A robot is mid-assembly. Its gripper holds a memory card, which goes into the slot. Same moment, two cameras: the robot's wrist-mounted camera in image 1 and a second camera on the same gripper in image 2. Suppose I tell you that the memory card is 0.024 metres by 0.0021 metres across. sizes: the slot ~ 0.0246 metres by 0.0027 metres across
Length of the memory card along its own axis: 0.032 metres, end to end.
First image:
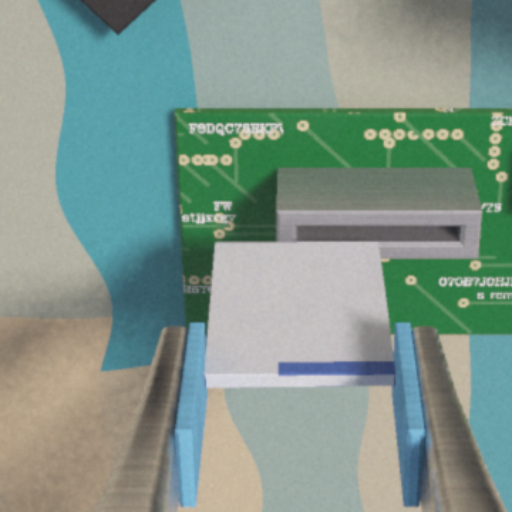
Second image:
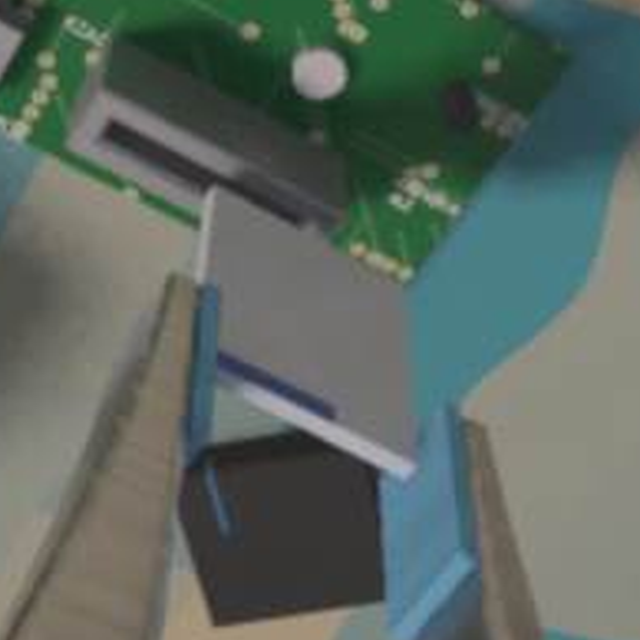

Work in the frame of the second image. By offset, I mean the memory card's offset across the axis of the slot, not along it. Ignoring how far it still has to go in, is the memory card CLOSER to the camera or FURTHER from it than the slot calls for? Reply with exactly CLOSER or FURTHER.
FURTHER
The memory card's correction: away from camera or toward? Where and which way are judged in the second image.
Toward the camera.
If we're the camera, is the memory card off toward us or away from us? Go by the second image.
away from us
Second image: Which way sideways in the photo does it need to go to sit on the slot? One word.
left
